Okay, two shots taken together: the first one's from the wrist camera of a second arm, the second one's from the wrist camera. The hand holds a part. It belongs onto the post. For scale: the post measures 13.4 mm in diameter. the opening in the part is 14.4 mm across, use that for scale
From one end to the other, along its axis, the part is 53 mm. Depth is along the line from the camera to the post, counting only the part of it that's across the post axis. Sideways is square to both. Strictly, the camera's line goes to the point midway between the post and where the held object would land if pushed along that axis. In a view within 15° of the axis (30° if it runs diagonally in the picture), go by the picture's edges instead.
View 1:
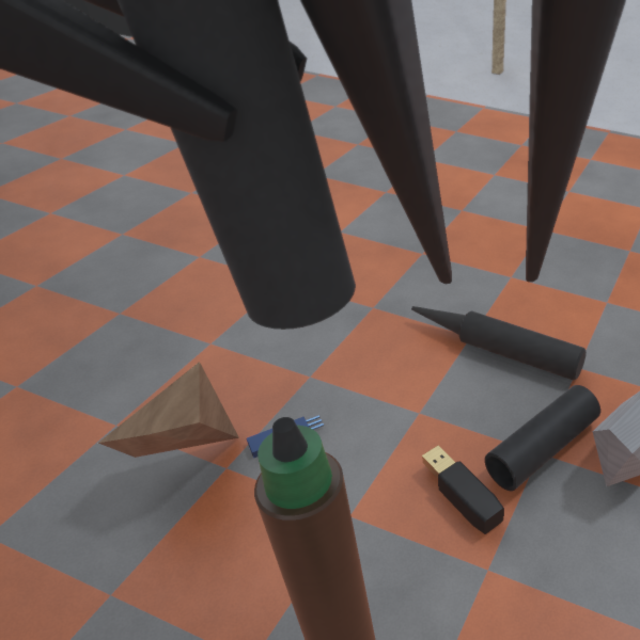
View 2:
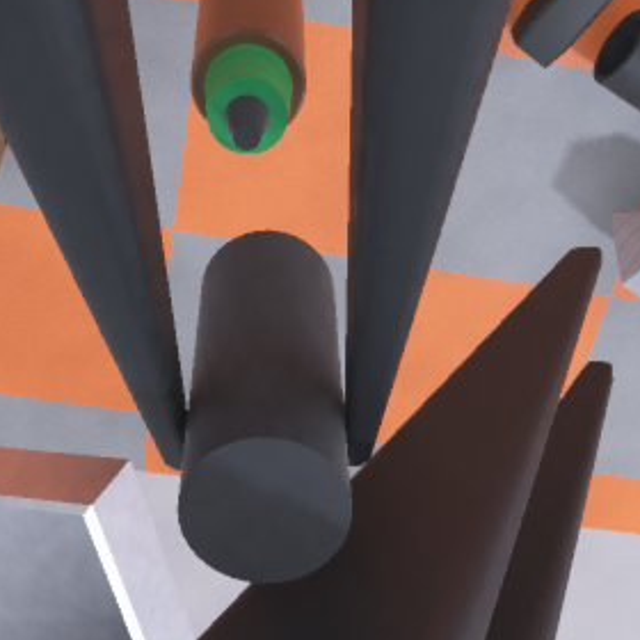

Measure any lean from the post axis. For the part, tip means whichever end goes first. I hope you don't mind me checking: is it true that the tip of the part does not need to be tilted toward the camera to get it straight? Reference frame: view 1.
Yes
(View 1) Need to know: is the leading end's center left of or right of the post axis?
Right
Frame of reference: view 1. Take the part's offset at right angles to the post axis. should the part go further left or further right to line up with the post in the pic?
further left
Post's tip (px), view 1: (283, 424)
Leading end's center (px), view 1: (302, 296)
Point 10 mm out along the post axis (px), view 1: (273, 388)
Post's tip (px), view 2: (246, 137)
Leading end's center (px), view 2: (267, 292)
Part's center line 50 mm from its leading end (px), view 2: (265, 497)
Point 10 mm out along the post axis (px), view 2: (245, 169)
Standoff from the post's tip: 30.0 mm
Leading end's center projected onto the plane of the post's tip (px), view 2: (268, 185)
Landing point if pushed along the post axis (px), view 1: (327, 420)
